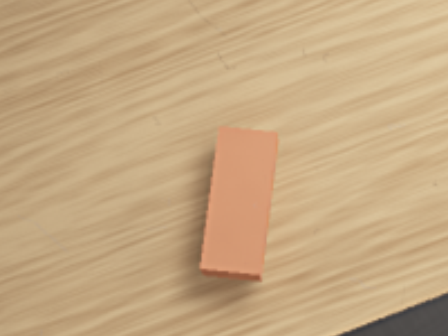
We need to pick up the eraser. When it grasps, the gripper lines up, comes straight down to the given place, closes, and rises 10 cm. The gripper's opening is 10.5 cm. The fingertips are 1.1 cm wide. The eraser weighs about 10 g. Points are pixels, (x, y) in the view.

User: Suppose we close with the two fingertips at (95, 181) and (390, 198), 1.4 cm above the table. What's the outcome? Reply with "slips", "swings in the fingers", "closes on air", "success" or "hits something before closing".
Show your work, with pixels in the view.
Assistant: Way in: clear.
Between the pads: nothing. They close 0.2 cm short of it.
Answer: closes on air
